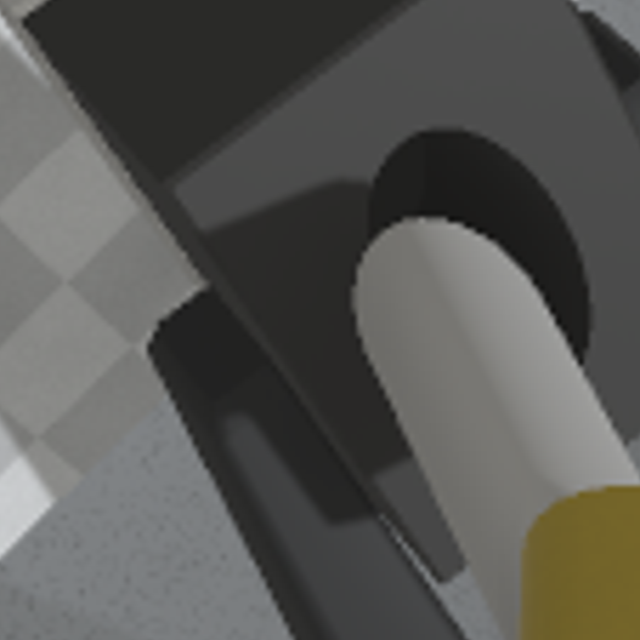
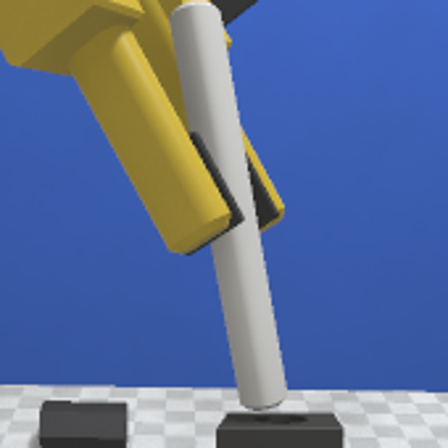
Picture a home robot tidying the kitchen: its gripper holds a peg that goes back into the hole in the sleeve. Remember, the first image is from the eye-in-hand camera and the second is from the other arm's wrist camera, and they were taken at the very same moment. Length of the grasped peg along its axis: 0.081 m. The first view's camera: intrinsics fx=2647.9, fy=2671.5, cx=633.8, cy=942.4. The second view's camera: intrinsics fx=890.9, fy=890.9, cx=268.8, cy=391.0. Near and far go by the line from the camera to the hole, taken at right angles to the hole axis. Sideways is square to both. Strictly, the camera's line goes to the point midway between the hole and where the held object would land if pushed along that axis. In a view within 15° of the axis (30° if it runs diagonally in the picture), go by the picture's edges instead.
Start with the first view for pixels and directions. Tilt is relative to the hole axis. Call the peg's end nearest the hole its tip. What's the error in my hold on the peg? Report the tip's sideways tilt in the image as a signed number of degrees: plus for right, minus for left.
11.1°
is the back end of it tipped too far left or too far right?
left
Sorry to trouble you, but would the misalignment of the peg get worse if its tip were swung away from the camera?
No
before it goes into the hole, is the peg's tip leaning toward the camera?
yes
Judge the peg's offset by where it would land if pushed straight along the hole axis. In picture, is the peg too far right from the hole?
No
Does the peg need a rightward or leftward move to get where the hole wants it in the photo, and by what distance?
Rightward, 3 mm
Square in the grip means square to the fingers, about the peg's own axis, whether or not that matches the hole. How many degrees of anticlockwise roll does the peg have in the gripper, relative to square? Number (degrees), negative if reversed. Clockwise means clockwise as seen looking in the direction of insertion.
22.0
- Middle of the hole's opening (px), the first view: (482, 276)
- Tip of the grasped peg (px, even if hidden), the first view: (457, 331)
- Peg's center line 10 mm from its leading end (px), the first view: (512, 439)
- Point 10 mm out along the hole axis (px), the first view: (555, 349)
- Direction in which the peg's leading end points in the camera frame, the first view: [-0.35, -0.73, 0.58]
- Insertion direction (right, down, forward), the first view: [-0.45, -0.58, 0.68]
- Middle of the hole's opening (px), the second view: (280, 419)
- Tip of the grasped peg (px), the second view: (264, 402)
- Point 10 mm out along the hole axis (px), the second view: (280, 372)
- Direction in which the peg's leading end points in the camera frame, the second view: [0.17, 0.97, 0.17]
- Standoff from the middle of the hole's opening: 4 mm
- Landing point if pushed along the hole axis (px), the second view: (264, 418)
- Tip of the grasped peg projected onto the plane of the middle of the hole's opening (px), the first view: (432, 305)
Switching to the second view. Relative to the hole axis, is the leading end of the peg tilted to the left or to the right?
Right
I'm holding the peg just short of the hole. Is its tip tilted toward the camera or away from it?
Away from the camera.
